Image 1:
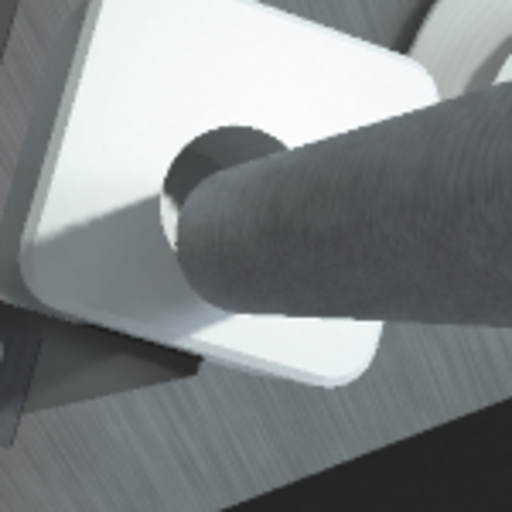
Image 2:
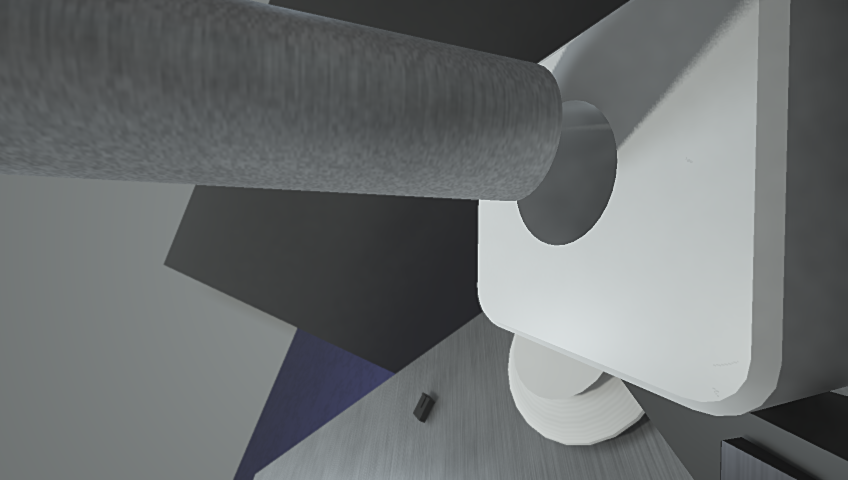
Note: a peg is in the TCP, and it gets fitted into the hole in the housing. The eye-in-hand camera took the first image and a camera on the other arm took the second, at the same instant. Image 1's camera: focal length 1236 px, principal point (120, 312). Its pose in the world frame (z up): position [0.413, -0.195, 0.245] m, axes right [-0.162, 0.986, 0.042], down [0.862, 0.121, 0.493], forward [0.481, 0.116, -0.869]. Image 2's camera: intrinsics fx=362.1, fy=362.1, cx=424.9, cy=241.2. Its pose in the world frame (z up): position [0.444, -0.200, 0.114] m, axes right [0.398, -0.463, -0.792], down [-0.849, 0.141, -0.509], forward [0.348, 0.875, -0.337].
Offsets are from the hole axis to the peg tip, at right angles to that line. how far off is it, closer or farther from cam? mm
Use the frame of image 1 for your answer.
closer, 2 mm
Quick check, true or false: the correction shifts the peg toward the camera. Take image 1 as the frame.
False
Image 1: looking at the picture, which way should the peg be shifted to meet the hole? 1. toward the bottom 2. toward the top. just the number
2
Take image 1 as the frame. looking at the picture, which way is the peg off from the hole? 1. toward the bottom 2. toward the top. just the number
1
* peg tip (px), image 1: (246, 240)
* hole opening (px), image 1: (237, 205)
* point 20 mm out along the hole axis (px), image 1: (287, 194)
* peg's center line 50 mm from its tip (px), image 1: (413, 219)
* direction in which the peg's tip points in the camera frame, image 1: [-0.23, -0.02, 0.97]
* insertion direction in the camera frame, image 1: [-0.23, -0.02, 0.97]
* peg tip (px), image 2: (515, 135)
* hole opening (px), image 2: (557, 175)
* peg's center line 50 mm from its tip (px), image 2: (121, 83)
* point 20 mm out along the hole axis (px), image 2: (446, 165)
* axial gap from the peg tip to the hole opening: 8 mm
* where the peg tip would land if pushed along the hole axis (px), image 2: (557, 141)
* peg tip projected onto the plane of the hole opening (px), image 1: (227, 242)
